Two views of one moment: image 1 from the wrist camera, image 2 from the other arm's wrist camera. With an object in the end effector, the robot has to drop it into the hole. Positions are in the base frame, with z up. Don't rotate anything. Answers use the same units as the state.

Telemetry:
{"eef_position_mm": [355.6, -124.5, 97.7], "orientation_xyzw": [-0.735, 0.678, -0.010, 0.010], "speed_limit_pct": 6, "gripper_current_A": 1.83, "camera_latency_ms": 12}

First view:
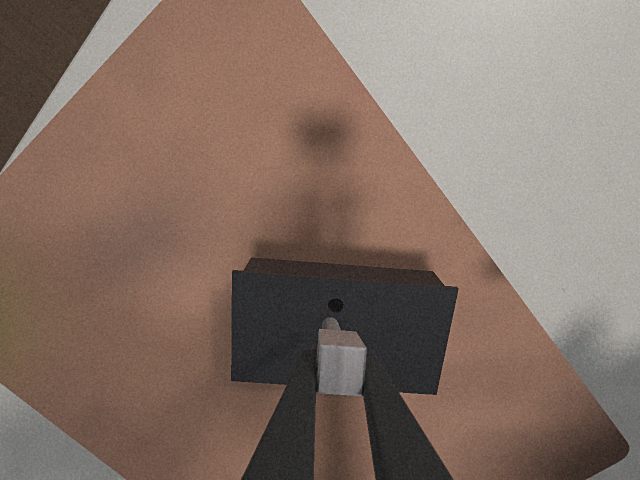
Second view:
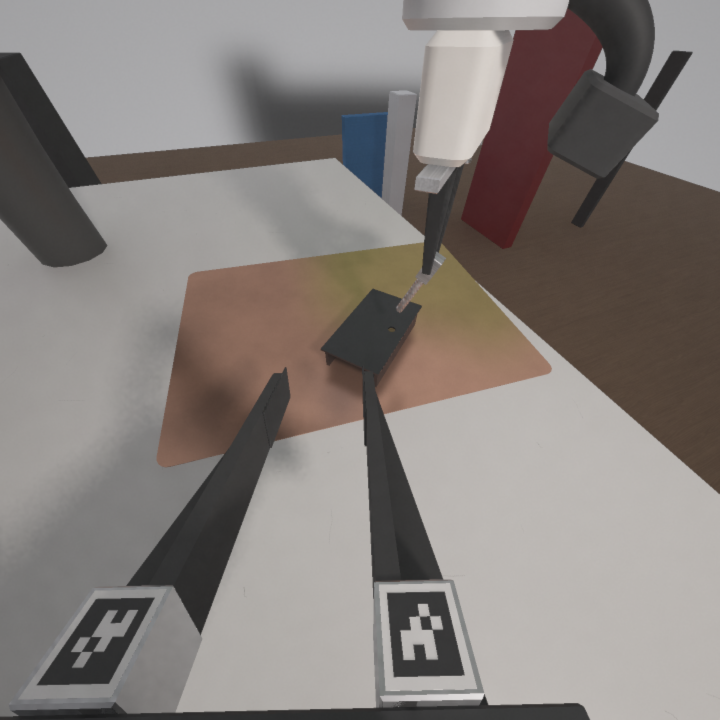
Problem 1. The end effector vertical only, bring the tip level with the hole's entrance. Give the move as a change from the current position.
[0.0, 0.0, -22.7]
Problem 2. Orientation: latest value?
[-0.735, 0.678, -0.010, 0.010]
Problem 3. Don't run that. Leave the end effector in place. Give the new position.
[355.6, -124.5, 97.7]
